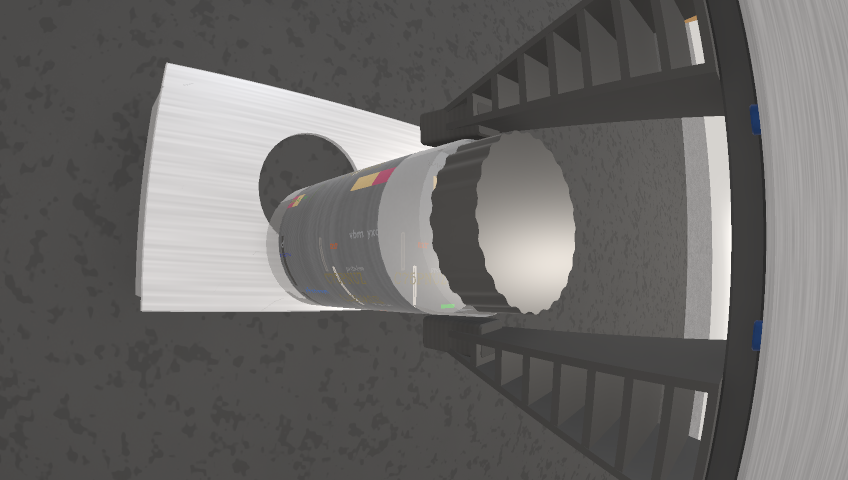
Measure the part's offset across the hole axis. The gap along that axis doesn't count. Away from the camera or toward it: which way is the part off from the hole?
toward
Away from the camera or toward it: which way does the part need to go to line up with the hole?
away
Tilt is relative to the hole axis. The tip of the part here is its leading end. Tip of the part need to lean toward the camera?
No
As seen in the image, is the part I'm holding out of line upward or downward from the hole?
downward
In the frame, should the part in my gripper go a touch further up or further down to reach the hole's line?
up
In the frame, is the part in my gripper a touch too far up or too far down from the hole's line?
down
